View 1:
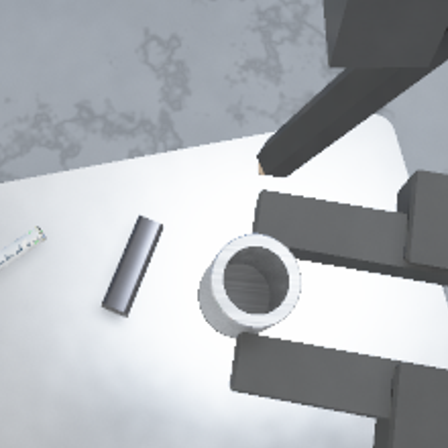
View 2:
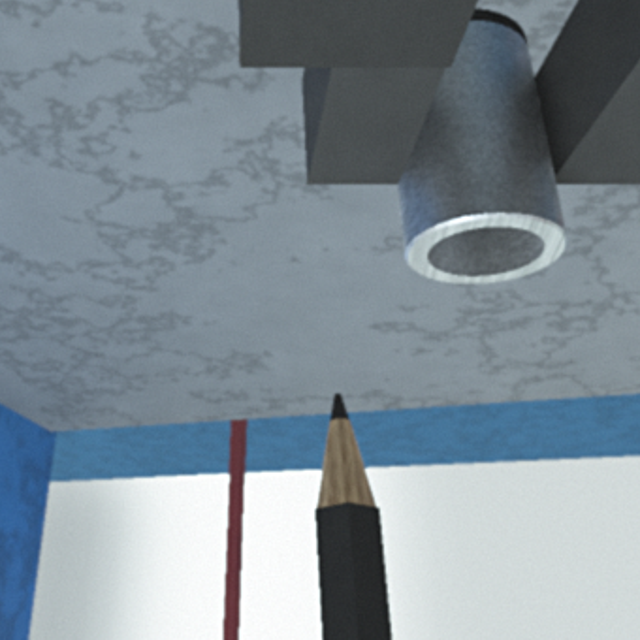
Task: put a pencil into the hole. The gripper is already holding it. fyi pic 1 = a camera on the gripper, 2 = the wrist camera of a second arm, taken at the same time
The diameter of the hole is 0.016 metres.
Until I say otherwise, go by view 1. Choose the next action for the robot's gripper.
Swing the pencil's tail end 6° left, pivoting on its leading end. Move the pencil 22 mm down in the image. Then slide it straight in.
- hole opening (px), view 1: [256, 280]
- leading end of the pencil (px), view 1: [259, 172]
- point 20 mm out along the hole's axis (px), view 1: [268, 269]
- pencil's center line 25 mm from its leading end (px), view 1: [287, 149]
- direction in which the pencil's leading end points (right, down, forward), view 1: [-0.16, 0.36, 0.92]
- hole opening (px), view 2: [485, 252]
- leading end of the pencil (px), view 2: [337, 394]
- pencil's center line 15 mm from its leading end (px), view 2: [346, 508]
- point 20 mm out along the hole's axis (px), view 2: [507, 393]
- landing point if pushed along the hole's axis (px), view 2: [329, 266]
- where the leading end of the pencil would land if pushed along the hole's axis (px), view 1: [248, 189]

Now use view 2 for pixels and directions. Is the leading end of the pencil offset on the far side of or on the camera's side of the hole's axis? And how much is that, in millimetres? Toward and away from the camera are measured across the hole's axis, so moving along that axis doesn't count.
0 mm
